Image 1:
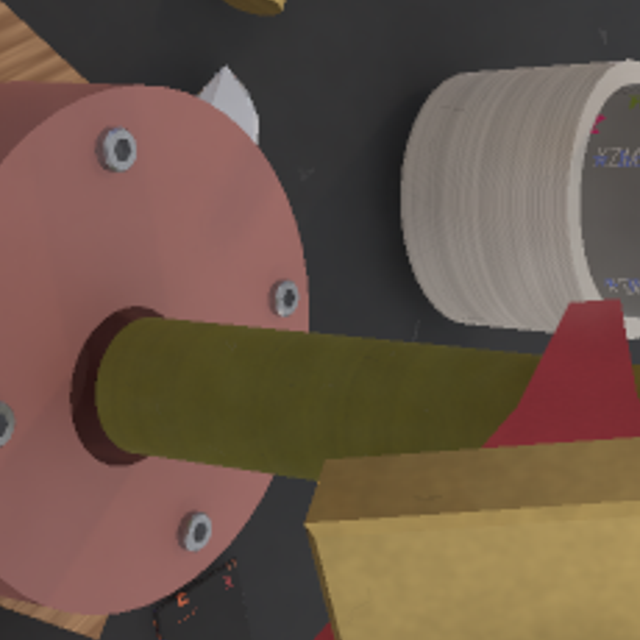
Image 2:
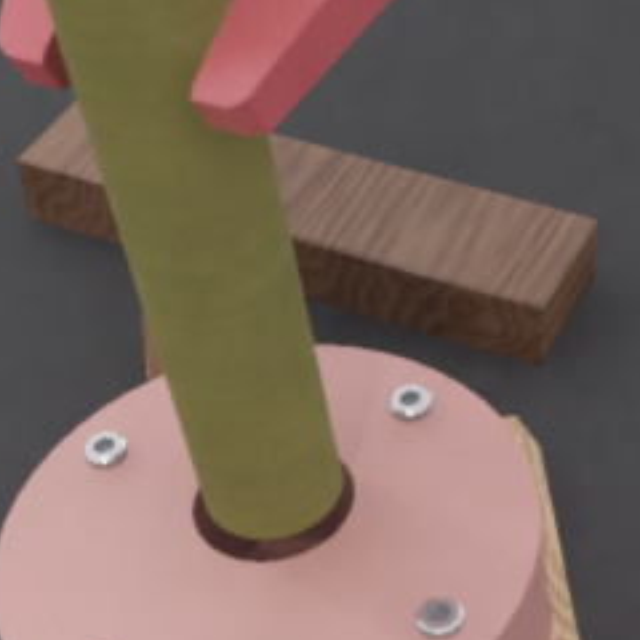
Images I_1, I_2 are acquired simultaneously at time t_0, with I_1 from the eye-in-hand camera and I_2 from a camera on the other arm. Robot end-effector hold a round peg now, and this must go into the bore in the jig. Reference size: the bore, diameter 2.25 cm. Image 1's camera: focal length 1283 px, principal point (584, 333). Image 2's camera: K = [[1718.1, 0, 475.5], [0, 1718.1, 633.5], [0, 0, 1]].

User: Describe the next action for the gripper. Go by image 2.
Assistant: It's lined up and straight, so push it straight in.
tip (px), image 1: (135, 383)
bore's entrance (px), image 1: (131, 386)
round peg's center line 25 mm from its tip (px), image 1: (284, 402)
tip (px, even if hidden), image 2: (276, 495)
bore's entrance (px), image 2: (273, 499)
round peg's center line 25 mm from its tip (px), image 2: (240, 362)
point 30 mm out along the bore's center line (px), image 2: (227, 334)
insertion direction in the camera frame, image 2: [0.10, 0.62, 0.78]
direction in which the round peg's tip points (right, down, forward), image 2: [0.09, 0.60, 0.79]
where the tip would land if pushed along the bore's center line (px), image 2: (277, 500)
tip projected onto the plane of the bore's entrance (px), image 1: (129, 383)
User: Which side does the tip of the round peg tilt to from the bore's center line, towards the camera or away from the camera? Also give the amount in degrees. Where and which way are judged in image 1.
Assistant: 0°
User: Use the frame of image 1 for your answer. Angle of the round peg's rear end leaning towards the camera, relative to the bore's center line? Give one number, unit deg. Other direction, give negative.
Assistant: 0
